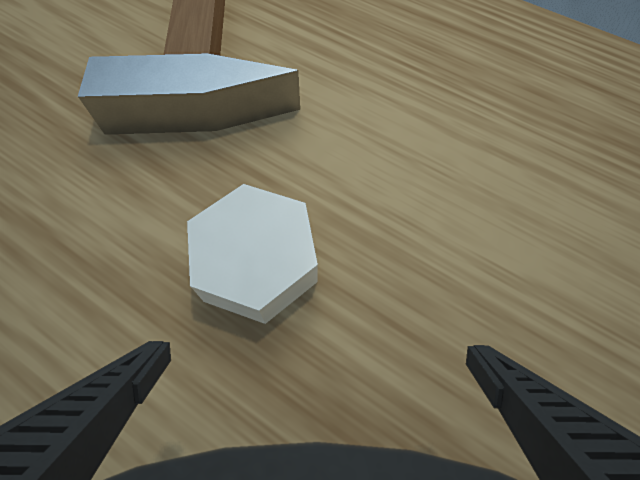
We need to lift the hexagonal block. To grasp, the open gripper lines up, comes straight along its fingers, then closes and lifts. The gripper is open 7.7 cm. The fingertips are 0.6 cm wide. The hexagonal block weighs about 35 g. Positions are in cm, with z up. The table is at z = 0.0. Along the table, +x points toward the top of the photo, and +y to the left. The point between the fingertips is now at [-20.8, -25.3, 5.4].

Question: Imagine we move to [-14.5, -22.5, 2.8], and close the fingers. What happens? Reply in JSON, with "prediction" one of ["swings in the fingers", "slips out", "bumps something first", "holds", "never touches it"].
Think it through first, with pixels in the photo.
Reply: Open fingertips: [147, 197] and [345, 200]
Their height above the table: 2.8 cm
Way in: clear.
Between the pads: nothing. They close 0.8 cm short of it.
Answer: {"prediction": "never touches it"}

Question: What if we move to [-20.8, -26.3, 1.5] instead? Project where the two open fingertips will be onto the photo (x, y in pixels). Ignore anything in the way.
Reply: [236, 371] and [458, 374]
